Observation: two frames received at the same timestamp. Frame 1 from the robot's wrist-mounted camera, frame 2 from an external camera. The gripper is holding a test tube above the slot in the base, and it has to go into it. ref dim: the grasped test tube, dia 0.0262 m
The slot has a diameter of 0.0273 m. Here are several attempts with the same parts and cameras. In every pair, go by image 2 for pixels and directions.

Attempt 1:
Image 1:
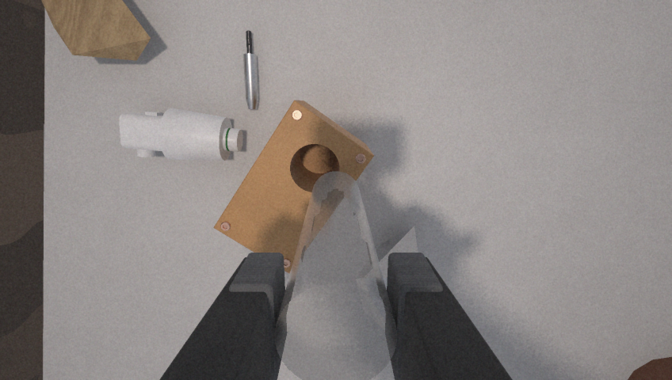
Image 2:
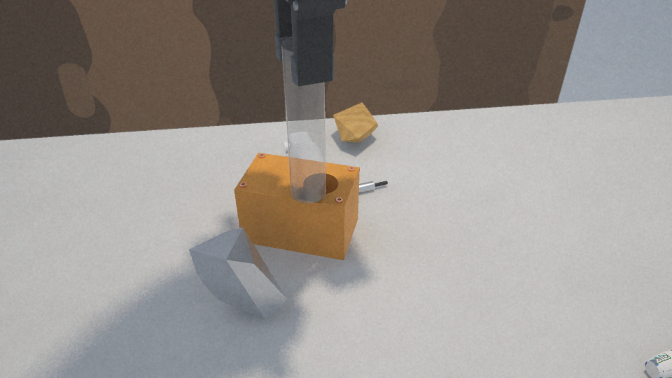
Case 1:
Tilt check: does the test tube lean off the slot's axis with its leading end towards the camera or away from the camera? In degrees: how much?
0.0 deg
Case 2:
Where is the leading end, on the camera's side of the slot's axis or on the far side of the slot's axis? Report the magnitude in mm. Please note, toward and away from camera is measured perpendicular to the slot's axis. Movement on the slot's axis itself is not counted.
15.2 mm to the camera's side
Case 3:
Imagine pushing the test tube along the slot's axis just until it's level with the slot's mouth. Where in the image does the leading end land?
(308, 196)

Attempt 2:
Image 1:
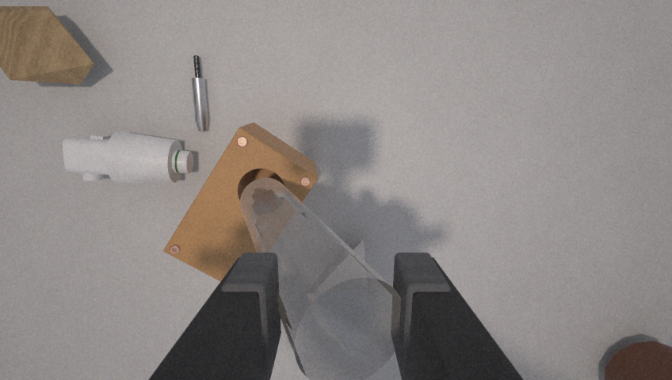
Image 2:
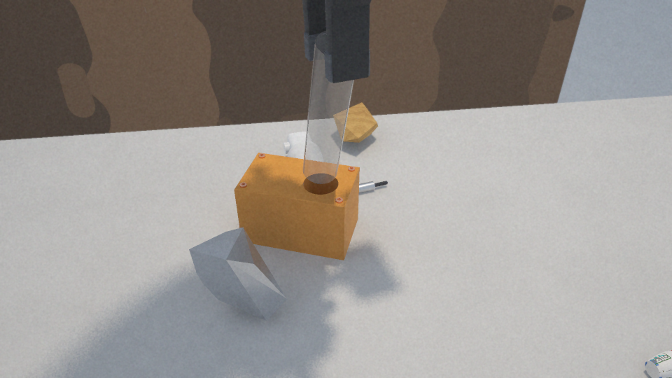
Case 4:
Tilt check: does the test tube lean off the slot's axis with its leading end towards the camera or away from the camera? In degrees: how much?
14.7 deg away
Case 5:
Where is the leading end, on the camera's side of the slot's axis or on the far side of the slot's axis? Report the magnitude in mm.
3.8 mm to the camera's side
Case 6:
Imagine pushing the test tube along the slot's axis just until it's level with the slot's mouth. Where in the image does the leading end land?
(320, 186)

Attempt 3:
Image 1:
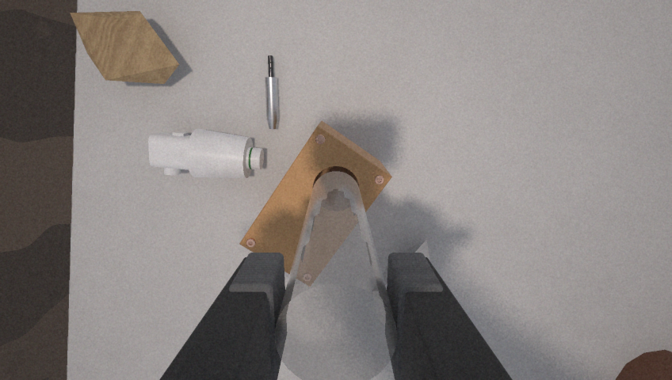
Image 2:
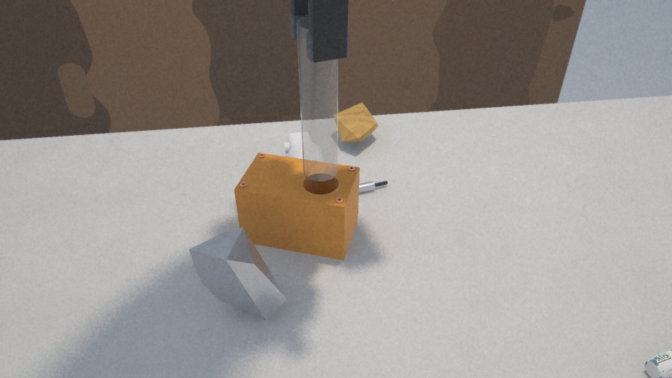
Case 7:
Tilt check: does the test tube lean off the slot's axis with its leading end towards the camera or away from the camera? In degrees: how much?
0.0 deg
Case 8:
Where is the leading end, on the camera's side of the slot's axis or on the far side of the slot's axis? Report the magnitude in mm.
0.0 mm
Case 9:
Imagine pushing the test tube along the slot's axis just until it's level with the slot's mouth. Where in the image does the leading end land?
(320, 183)
